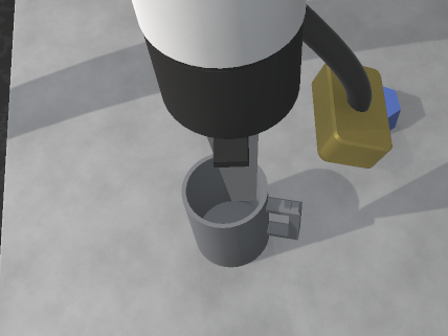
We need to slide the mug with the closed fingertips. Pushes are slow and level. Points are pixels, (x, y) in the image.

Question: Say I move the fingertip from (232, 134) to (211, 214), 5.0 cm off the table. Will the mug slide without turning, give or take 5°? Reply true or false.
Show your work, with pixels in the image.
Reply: In the image, it goes mostly down.
The center of mass is at (236, 216). Projected to the push's height, it's at (235, 209).
The push's line passes left of the center of mass.
Pushing down, left of the center of mass, turns it counterclockwise.
Answer: false
